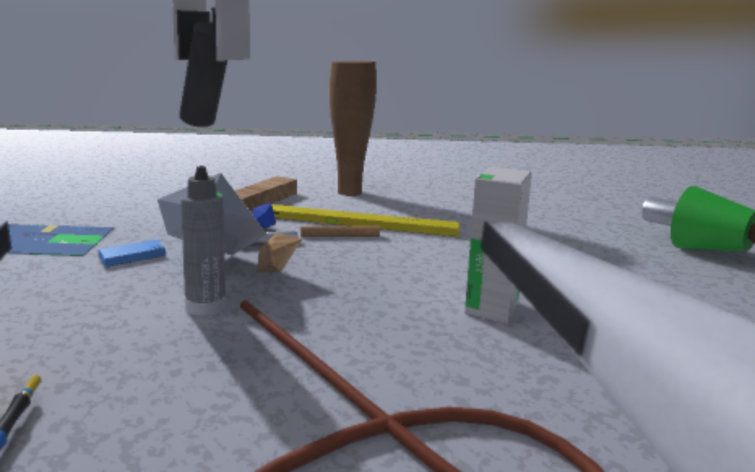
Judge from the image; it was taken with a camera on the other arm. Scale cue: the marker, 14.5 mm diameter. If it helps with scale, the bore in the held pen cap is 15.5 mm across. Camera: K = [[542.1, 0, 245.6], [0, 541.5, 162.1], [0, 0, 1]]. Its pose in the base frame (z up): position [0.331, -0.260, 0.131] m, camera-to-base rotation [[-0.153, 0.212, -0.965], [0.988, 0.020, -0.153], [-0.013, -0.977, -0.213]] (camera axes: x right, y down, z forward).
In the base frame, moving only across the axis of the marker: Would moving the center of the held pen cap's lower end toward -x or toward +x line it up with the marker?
+x
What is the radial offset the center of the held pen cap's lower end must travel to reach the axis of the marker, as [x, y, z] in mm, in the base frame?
[9.6, 3.6, 0.0]
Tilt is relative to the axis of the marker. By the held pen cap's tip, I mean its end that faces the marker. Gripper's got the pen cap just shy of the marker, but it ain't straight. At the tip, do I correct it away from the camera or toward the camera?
Toward
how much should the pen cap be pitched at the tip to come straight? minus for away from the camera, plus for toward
+20.9°
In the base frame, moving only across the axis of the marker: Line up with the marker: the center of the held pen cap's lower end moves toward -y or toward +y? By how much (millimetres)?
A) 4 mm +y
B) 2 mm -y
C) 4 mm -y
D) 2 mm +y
A
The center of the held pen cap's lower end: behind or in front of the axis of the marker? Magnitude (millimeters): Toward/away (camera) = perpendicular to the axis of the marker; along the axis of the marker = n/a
Can't tell exactly from this view: probably between 6 mm behind and 22 mm behind. A closer look or another angle would help.
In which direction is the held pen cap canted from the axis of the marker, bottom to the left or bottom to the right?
Left
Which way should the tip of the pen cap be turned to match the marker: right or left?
Right
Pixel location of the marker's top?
x=201, y=166
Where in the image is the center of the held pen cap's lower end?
x=197, y=118
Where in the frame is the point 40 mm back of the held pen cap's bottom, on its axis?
x=211, y=41
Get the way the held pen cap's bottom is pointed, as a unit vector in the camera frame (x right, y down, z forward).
[-0.21, 0.83, 0.52]
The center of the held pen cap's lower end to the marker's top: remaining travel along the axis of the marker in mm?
22 mm
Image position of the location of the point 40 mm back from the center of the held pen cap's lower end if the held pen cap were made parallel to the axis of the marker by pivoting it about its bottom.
x=194, y=34
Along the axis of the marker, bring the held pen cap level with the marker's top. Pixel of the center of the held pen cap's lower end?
x=198, y=162
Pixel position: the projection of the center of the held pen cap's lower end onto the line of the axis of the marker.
x=199, y=121
